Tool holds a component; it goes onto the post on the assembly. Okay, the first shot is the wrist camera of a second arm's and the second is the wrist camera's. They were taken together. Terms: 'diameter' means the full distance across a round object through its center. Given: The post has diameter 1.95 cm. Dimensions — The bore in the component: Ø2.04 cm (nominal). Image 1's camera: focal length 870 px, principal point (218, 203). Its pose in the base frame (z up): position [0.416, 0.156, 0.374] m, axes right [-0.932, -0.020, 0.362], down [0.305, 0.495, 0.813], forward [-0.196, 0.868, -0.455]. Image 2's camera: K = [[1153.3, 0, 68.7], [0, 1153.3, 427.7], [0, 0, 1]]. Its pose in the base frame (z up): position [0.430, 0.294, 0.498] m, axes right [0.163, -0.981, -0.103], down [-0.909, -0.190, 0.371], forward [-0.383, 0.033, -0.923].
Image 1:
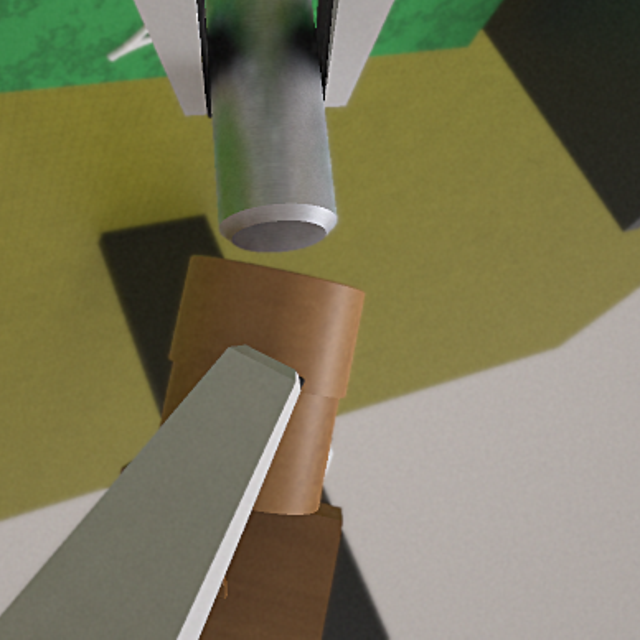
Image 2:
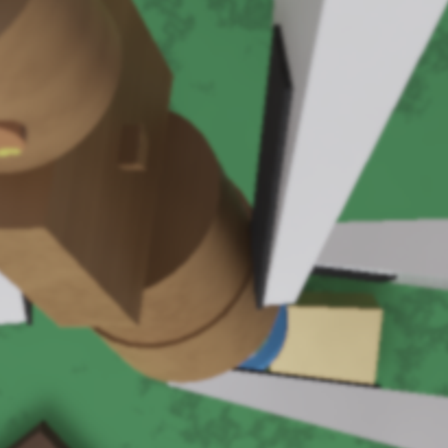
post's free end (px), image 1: (278, 237)
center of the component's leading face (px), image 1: (277, 273)
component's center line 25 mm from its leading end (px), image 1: (246, 426)
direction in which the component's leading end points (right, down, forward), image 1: [0.21, -0.97, 0.12]
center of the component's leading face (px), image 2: (191, 295)
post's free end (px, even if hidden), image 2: (210, 302)
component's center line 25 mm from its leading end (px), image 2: (141, 230)
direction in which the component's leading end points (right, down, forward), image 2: [0.37, 0.25, 0.89]
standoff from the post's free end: 0.0053 m
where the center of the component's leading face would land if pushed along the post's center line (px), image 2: (193, 297)
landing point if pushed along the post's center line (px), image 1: (274, 243)
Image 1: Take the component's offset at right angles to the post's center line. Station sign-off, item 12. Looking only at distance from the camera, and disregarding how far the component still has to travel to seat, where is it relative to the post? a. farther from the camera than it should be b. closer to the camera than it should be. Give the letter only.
a
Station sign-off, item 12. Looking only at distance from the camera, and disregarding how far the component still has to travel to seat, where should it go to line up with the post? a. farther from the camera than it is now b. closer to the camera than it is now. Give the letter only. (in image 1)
b
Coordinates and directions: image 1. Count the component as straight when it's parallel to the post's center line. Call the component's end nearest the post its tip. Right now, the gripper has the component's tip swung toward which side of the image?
Right
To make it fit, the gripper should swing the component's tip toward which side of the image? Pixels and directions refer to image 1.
Left
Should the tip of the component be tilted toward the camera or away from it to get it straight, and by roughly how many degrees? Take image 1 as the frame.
Away from the camera, 14°
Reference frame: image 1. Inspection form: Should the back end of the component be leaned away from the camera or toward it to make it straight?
The back end should be leaned 14° toward the camera.
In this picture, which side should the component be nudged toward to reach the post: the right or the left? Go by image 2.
It should be nudged toward the right.
